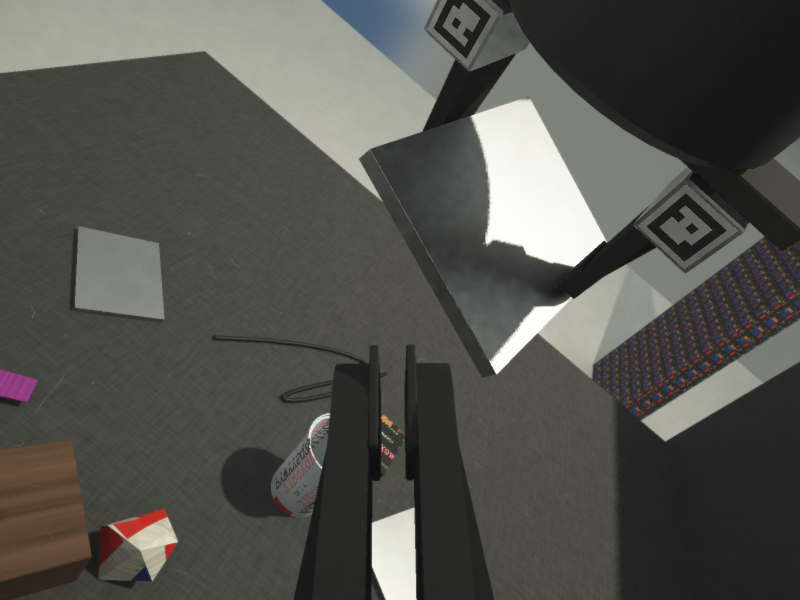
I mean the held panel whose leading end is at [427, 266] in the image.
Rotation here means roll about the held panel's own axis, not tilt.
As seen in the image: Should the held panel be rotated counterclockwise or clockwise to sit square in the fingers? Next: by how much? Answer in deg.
18 deg counterclockwise
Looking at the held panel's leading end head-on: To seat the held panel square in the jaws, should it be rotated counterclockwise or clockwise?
counterclockwise
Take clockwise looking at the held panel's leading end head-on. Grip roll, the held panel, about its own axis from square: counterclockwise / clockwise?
clockwise
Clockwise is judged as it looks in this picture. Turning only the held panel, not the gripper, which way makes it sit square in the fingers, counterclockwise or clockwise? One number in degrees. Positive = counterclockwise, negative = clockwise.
18
